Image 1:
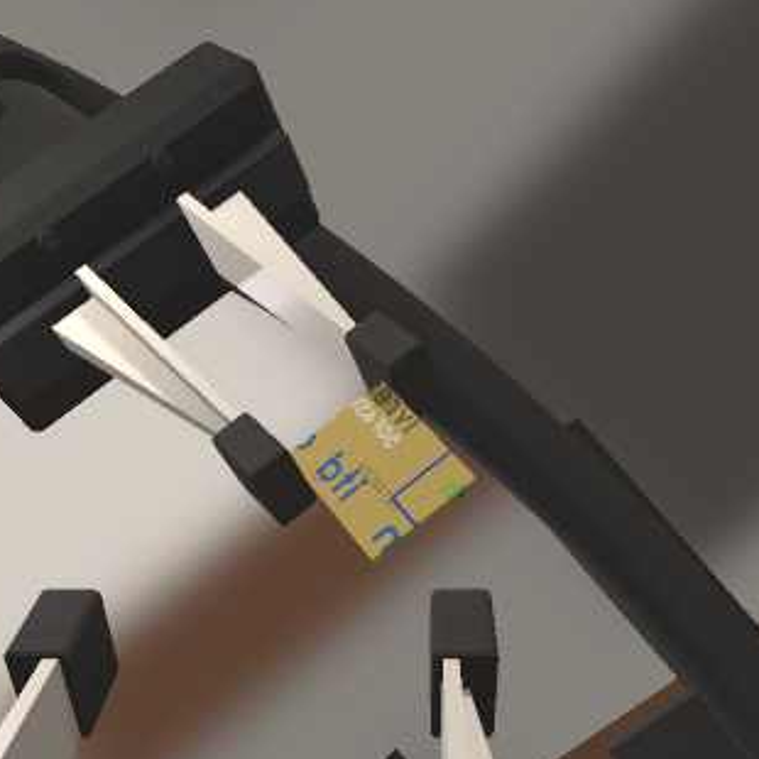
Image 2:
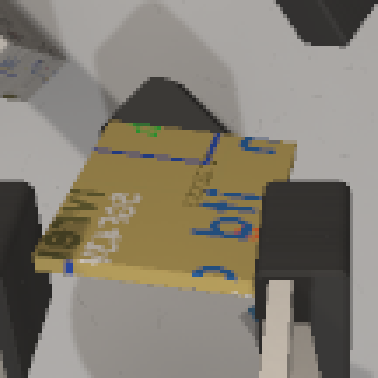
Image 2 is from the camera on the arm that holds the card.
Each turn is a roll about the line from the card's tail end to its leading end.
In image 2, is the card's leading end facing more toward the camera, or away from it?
Away
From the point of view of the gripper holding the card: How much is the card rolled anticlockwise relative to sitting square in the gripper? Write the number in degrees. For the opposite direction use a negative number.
-5
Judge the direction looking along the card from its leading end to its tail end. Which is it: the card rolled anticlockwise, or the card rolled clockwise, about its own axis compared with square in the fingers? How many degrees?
5° anticlockwise
